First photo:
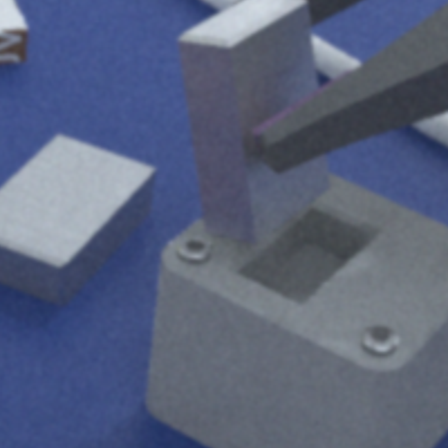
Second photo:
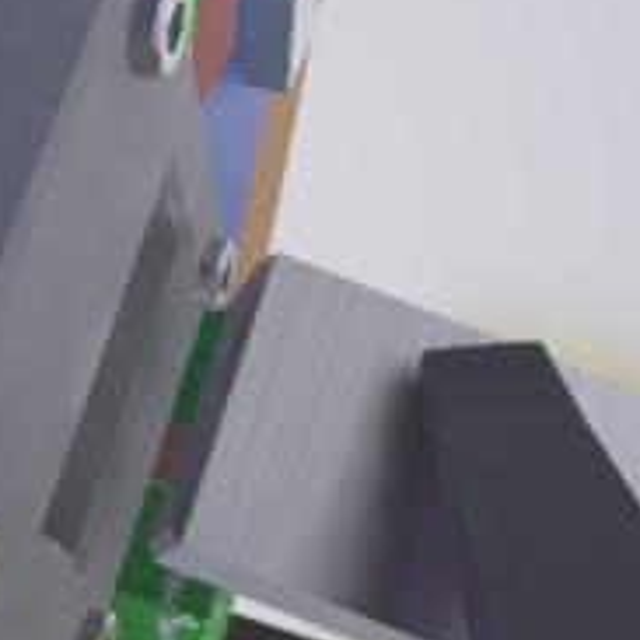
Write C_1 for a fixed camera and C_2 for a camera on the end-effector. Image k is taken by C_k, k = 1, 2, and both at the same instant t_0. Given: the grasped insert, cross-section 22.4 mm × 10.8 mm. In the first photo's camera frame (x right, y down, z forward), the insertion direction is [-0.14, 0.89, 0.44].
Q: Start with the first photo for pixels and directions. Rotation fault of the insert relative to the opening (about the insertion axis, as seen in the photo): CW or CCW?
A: CW

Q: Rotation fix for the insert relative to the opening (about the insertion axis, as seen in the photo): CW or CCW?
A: CCW

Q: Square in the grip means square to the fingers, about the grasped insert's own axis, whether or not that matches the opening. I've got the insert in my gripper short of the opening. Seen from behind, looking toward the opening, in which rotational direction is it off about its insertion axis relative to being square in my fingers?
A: Counter-clockwise

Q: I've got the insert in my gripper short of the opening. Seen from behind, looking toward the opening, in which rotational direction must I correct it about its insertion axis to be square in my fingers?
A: Clockwise

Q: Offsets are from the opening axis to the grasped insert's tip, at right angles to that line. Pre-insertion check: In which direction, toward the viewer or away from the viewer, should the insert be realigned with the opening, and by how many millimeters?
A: Toward the viewer, 2.5 mm

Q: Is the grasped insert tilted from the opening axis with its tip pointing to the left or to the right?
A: right

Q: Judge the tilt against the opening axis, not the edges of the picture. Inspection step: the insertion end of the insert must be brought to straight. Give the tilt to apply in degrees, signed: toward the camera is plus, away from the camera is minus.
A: -9°

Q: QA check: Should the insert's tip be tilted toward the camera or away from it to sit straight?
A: The tip should be tilted 9° away from the camera.
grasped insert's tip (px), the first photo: (269, 214)
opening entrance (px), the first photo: (307, 249)
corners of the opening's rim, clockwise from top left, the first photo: (236, 268), (313, 202), (376, 231), (301, 300)
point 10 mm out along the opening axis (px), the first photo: (314, 202)
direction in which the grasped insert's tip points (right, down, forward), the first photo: [0.10, 0.95, 0.29]
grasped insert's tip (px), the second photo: (203, 403)
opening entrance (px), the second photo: (127, 370)
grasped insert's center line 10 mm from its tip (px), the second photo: (330, 452)
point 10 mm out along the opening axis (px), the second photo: (268, 410)
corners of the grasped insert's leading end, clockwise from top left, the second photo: (258, 262), (169, 527), (148, 543), (232, 299)
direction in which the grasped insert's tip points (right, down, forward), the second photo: [-0.93, -0.36, 0.03]
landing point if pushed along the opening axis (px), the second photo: (147, 387)
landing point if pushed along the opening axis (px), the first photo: (266, 235)
